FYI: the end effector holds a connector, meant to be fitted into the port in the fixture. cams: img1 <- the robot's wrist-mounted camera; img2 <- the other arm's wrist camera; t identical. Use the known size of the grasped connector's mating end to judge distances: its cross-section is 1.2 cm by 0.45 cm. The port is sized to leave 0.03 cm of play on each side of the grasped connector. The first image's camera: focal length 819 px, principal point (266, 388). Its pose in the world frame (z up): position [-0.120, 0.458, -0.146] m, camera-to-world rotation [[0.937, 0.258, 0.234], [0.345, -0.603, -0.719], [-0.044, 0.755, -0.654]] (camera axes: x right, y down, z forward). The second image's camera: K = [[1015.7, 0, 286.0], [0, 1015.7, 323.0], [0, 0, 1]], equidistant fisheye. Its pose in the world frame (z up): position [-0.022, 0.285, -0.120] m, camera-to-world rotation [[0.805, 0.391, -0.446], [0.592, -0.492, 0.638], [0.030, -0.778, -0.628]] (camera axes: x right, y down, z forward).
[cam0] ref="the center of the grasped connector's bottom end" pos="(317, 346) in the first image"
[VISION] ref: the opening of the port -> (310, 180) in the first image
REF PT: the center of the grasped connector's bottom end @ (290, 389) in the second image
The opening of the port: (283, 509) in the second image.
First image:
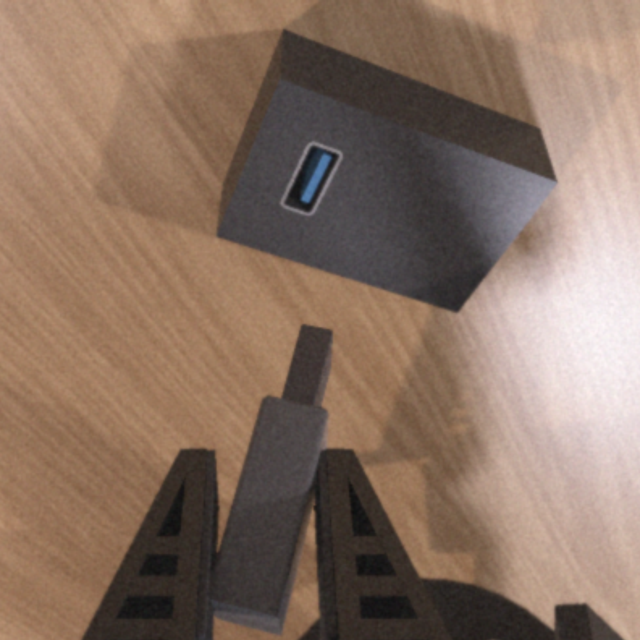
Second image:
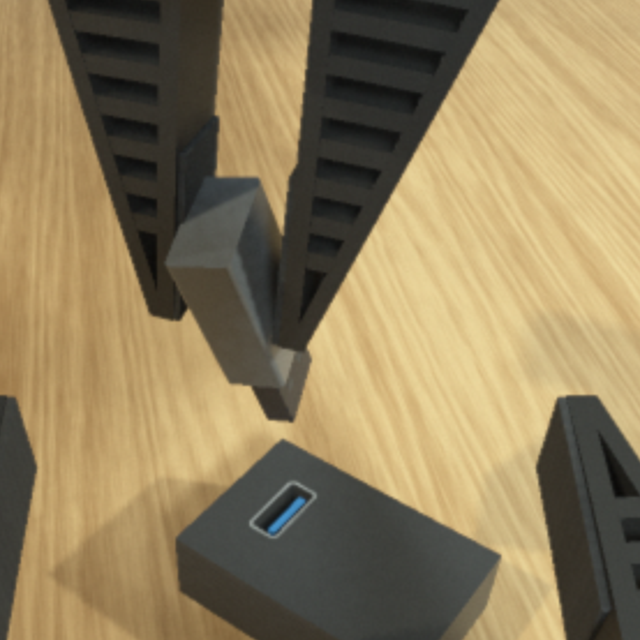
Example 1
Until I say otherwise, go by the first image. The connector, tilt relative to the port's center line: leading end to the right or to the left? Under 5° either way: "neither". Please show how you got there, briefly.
Leading end at (317, 346)
30 mm back along its center line: (263, 549)
If it were straight, that would be at (315, 529)
The difference has a component of 54.0 px to the left
At about 8.13 px/mm, that's 54.0 / 8.13 = 6.6 mm
Its tail end leans asin(6.6 / 30) = 13° that way, so its leading end points to the right
So: Right

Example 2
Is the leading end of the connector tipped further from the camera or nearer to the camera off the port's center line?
Nearer

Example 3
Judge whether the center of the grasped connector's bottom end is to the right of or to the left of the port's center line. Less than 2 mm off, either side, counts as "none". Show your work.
Leading end at (317, 346), port at (310, 180)
Gap along the axis ≈ 33.8 mm
Pushed straight in, it lands at (317, 201)
Its miss has a component of 7.3 px to the right
Scale that way ≈ 5.99 px/mm
Offset = 7.3 / 5.99 = 1.2 mm
So: none

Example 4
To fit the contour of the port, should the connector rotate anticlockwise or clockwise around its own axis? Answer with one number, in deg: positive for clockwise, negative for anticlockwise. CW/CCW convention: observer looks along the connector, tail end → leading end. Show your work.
Across its leading end, its midline runs from (301, 343) to (332, 349)
Matched to the port, that would run from (302, 340) to (331, 351)
So it's rolled about 20° anticlockwise
So: 20

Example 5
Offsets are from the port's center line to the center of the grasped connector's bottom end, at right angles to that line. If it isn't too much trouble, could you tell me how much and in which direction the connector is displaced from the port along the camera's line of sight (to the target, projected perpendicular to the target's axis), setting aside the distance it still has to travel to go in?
4.3 mm away from the camera
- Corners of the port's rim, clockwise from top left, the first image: (311, 143), (340, 154), (310, 213), (282, 204)
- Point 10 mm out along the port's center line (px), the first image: (310, 217)
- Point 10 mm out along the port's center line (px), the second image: (285, 472)
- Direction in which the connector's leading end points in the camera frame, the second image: [0.25, 0.60, 0.76]
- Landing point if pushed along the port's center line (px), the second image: (284, 528)

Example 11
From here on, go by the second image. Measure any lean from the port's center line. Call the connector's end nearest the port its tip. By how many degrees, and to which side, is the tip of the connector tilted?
16° to the right

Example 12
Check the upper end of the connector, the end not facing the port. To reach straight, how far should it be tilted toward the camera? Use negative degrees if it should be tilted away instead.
-13°

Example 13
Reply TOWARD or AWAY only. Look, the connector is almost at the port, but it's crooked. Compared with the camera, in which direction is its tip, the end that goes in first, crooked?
AWAY

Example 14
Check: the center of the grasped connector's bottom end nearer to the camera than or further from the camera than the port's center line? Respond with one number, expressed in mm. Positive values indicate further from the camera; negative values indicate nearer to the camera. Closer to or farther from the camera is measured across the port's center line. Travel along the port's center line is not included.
-4.5
